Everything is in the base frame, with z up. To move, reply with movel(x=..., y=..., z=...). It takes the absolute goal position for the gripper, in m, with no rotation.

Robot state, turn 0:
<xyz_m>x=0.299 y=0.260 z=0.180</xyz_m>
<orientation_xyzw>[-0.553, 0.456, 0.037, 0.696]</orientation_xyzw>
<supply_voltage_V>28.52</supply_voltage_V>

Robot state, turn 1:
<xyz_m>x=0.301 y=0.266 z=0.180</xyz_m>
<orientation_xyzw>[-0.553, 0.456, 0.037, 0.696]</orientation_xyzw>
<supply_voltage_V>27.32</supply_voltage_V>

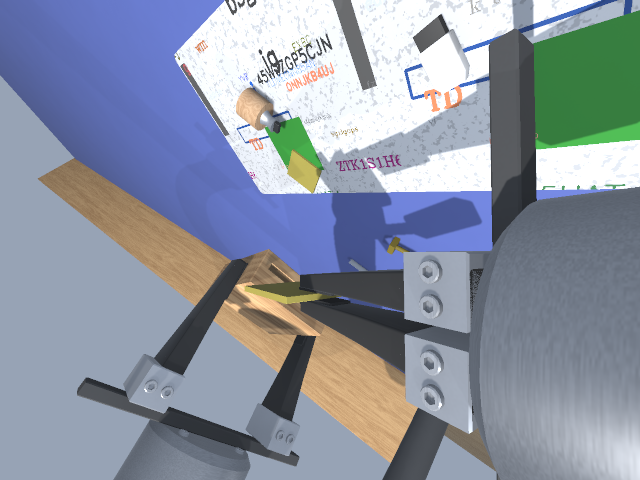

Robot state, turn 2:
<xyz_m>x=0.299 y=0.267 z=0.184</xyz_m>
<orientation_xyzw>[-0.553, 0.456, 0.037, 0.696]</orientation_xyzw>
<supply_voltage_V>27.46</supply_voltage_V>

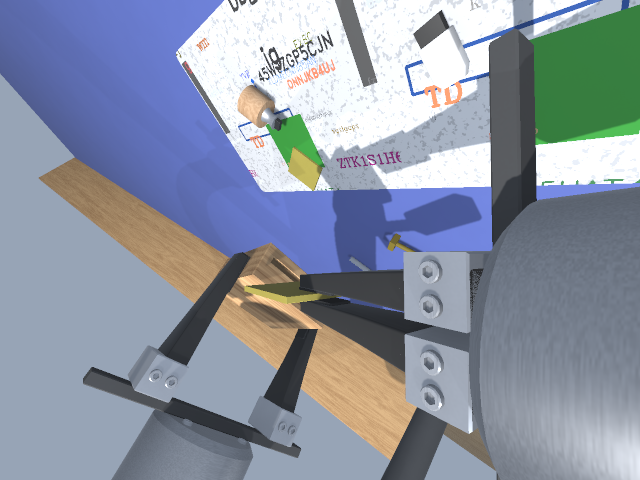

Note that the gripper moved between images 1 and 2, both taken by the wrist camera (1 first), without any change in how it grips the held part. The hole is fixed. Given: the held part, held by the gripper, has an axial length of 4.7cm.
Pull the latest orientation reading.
[-0.553, 0.456, 0.037, 0.696]

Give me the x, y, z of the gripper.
x=0.299 y=0.267 z=0.184
